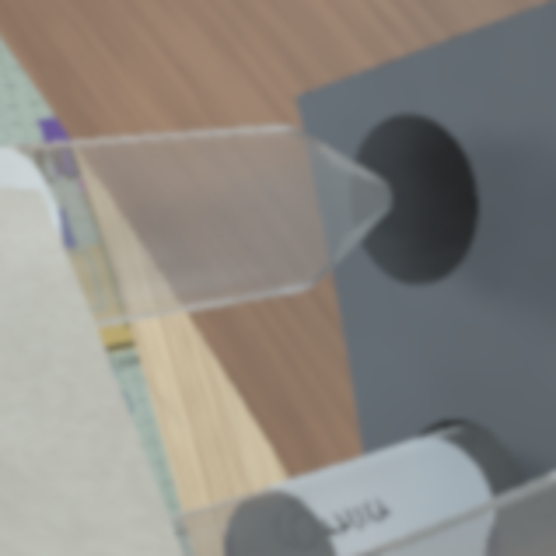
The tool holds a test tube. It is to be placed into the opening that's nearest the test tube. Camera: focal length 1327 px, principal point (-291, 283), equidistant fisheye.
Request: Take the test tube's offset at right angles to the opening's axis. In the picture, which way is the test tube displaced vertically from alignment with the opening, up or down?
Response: Up
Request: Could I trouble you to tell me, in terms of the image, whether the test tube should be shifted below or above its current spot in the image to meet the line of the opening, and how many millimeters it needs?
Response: Below, 1.0 mm
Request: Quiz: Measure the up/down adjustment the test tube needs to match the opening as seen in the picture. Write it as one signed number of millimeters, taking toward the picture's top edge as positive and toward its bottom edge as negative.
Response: -1.0 mm
